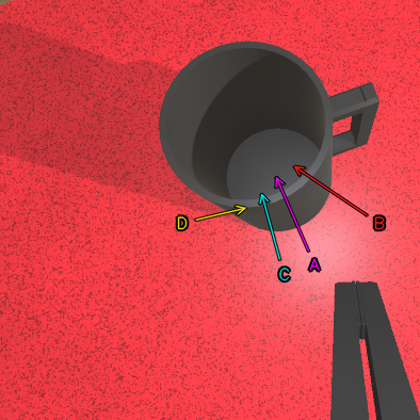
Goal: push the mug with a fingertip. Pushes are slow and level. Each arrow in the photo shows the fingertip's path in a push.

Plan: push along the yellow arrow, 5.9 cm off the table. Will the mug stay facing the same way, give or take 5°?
No
